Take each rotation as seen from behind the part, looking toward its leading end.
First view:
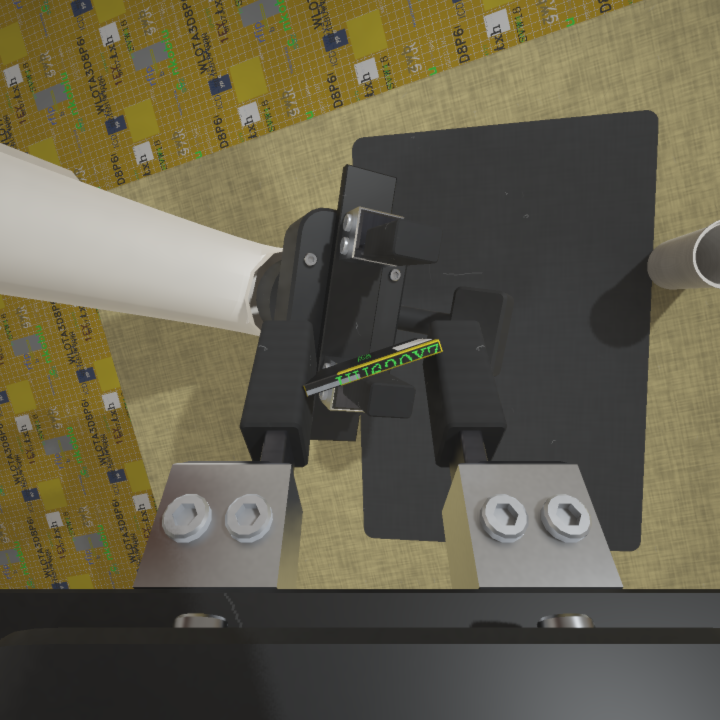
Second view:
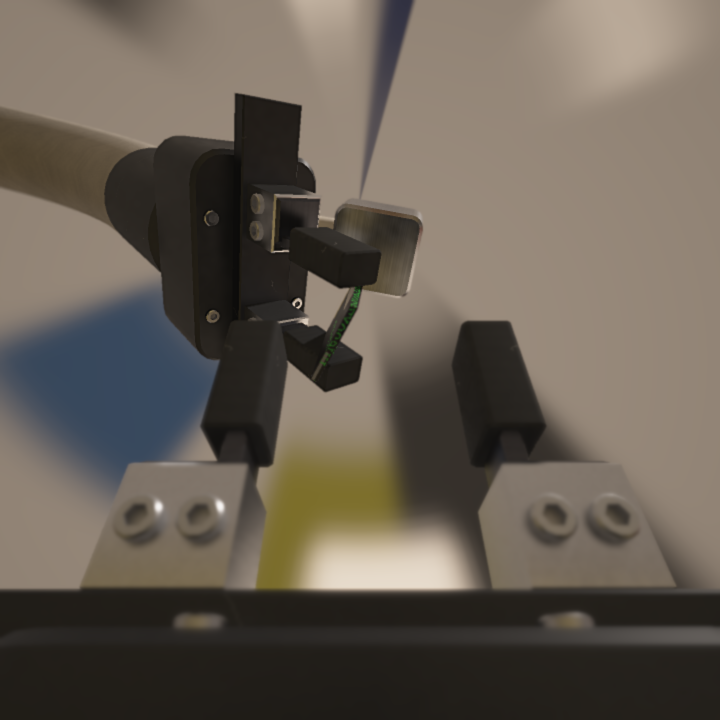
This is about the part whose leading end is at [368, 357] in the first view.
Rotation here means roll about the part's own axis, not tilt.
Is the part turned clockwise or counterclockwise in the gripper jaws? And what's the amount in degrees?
19° counterclockwise
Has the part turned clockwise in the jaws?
No
